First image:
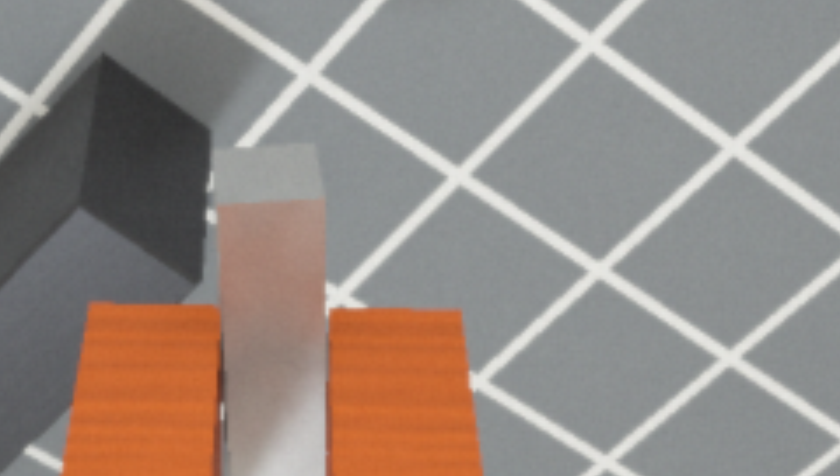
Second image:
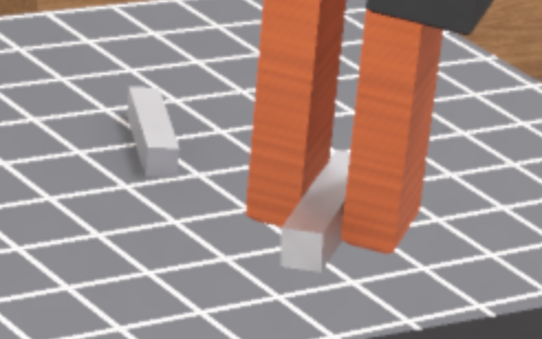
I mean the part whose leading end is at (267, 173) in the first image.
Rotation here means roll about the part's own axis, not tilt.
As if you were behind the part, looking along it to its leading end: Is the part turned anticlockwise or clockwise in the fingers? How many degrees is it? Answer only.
5.3° clockwise
